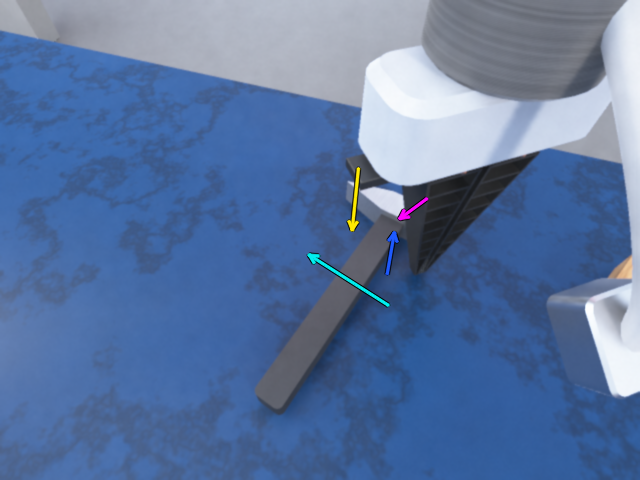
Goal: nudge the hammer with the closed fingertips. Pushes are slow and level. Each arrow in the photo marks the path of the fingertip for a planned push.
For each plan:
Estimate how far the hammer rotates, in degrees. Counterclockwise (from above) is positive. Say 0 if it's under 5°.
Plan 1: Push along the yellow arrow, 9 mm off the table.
46
